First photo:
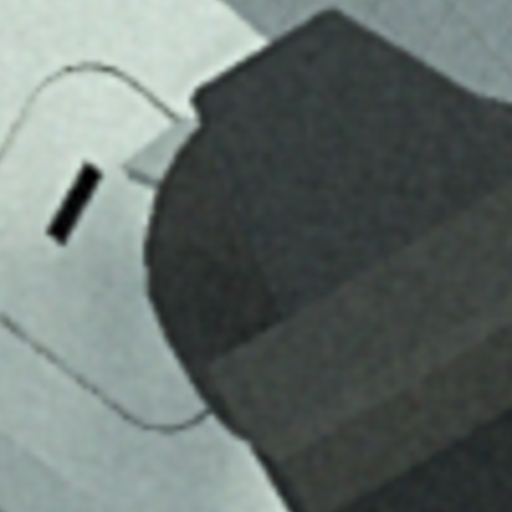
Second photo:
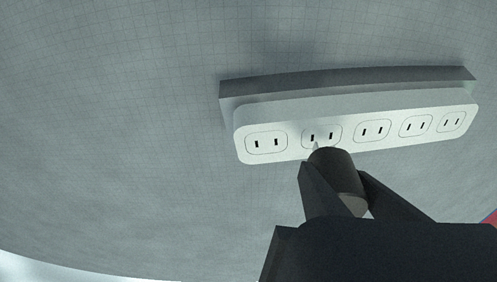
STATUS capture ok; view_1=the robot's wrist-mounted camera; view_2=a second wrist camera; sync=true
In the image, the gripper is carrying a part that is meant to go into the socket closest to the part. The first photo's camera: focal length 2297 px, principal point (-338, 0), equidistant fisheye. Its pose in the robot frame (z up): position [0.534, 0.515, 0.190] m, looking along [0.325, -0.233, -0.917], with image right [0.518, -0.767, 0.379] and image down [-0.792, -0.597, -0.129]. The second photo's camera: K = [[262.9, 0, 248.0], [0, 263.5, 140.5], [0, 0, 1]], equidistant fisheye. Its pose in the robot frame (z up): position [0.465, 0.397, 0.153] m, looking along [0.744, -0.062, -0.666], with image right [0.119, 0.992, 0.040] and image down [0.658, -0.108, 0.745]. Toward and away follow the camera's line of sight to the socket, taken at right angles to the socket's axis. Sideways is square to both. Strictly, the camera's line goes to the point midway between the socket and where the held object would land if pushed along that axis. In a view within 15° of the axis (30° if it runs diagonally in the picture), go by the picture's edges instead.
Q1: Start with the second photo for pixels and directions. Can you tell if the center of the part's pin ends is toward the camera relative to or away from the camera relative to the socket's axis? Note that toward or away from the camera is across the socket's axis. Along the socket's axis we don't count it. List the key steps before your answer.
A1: The second photo: tip at (323, 146), socket at (321, 136)
The first photo: tip at (193, 212), socket at (132, 249)
Let g be the gap along the axis, d the offset away from the second photo's camera, and s the offset to the right in the second photo
s ≈ -0.8 mm
In the second photo it looks 6.5 mm out along the axis: 0.77 g + 0.64 d = 6.5
In the first photo it looks -2.5 mm across the axis (down is positive): -0.93 d - 0.36 s = -2.5
Solving: g = 5.9 mm, d = 3.0 mm
Answer: away
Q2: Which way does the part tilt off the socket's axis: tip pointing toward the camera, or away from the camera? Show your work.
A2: If it were straight, the part would be seen about 52° from end-on
It's seen about 37° from end-on
Its back end leans 52 - 37 = 15° toward the camera, so its tip points away from the camera
Answer: away
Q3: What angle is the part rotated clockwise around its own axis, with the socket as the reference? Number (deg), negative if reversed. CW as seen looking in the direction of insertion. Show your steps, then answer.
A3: Across its tip, its midline runs from (313, 145) to (333, 148)
Matched to the socket, that would run from (312, 147) to (333, 146)
So it's rolled about 17° clockwise
Answer: +17
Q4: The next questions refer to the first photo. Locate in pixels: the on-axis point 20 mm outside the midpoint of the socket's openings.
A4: (289, 238)
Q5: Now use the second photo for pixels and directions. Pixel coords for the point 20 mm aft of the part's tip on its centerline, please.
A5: (329, 166)
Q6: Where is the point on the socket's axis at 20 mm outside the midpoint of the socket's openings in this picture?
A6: (328, 161)
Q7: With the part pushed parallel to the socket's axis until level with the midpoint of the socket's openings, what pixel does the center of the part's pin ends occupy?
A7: (321, 140)
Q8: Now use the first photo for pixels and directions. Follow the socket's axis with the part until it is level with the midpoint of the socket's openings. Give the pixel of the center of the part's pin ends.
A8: (148, 216)
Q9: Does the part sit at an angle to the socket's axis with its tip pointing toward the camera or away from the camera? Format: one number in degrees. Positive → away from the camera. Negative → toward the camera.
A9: +7
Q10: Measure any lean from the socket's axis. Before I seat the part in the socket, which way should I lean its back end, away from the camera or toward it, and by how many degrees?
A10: Away from the camera, by 7 degrees.
